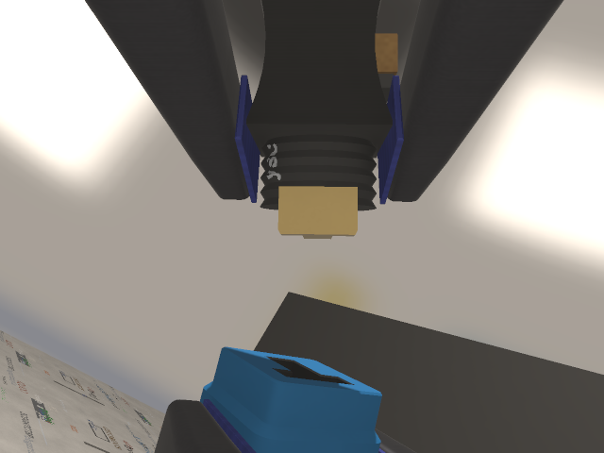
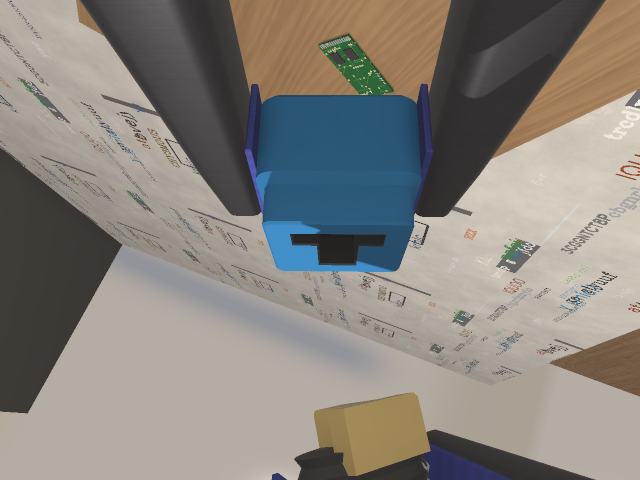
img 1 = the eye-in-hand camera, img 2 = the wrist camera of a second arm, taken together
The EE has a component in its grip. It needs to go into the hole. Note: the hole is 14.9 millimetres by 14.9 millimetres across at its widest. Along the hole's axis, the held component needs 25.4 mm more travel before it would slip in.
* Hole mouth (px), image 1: (299,368)
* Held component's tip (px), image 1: (317,236)
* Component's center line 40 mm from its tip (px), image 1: (320,39)
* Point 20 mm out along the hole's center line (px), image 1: (324,266)
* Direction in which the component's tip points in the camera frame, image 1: [-0.02, 1.00, -0.08]
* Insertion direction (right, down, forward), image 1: [-0.24, 0.96, -0.11]
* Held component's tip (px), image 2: (352,403)
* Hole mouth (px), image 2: (337,251)
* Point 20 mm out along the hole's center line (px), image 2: (336,368)
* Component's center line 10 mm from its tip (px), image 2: (366,471)
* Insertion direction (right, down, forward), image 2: [0.02, -0.93, 0.37]
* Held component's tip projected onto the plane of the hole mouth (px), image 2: (352,252)
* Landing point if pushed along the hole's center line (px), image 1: (285,366)

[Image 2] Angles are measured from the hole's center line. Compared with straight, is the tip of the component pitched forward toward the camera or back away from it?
The tip is pitched forward toward the camera.

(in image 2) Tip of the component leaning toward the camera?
Yes

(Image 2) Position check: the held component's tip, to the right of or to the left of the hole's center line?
Right

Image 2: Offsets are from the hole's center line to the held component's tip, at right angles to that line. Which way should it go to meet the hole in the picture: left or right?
Left

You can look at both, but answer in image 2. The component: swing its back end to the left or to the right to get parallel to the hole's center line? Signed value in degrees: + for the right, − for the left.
-12

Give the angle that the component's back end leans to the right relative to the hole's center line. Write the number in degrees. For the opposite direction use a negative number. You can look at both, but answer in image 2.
+12

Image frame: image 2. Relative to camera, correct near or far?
Near

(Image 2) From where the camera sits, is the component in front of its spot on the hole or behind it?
behind

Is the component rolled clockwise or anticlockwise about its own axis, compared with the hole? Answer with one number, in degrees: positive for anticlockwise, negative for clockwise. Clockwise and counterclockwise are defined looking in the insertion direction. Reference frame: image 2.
-35

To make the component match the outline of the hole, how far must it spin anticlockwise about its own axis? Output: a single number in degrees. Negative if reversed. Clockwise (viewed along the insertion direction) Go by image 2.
+35

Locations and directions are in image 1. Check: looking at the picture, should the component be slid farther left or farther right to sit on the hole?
Farther right

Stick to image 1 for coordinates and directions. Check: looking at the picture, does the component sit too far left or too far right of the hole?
Too far left
